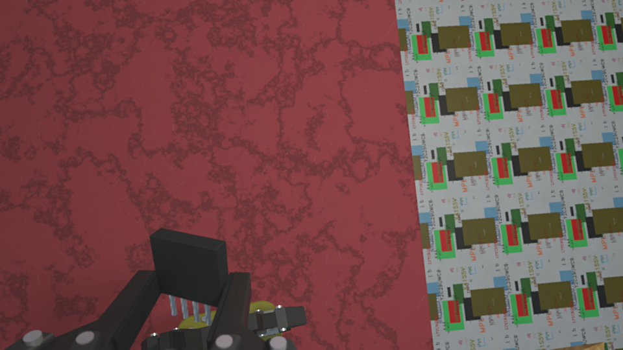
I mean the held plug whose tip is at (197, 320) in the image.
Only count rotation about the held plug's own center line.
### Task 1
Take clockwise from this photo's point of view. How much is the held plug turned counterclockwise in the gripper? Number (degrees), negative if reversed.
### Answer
-17.3
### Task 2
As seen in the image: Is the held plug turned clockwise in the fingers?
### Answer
Yes
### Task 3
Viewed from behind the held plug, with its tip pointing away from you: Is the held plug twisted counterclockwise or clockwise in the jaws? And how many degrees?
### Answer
Clockwise, 17.3°
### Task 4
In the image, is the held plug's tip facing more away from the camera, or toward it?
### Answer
Away
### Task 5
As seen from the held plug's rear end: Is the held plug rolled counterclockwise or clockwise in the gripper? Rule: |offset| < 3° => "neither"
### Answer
Clockwise
